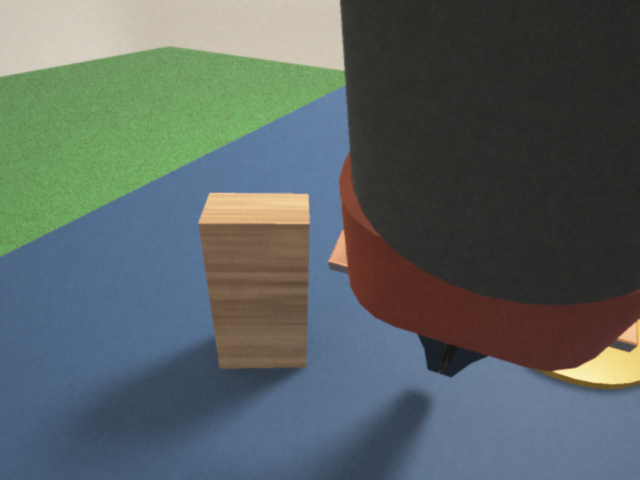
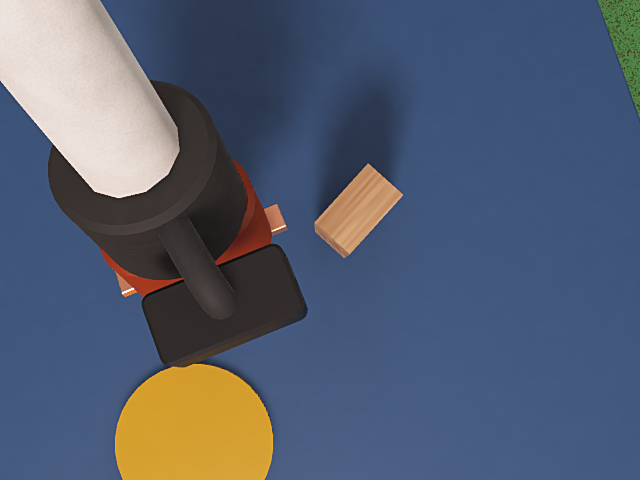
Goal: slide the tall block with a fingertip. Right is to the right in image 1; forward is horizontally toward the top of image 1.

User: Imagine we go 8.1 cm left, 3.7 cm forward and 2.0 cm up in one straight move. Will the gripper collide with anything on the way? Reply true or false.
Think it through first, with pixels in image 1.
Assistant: Path of the gripper's tip: [441, 364] to [274, 277]
Height above the table: 1.4 cm to 3.4 cm
After 4.9 cm, a finger hits the tall block at [308, 223].
Answer: true
